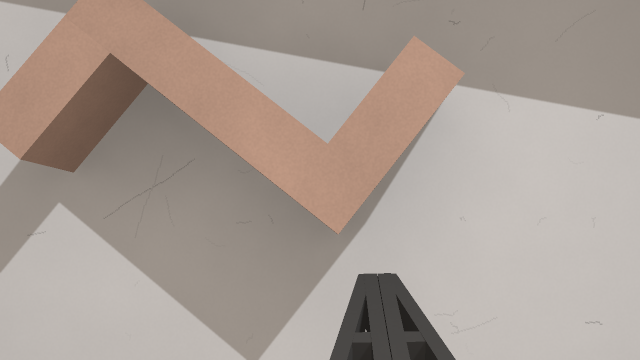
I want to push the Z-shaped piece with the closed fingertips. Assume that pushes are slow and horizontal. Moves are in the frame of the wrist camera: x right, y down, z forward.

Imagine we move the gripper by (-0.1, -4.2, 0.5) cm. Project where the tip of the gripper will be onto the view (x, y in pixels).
(369, 125)

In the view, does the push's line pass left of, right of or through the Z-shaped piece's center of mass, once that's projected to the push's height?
Right of it

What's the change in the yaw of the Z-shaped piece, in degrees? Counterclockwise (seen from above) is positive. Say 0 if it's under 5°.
17

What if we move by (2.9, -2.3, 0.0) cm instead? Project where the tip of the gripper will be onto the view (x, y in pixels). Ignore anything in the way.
(490, 199)

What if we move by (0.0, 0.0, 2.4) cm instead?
(368, 272)

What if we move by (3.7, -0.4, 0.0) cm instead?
(521, 274)

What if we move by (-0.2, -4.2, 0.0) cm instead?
(368, 124)
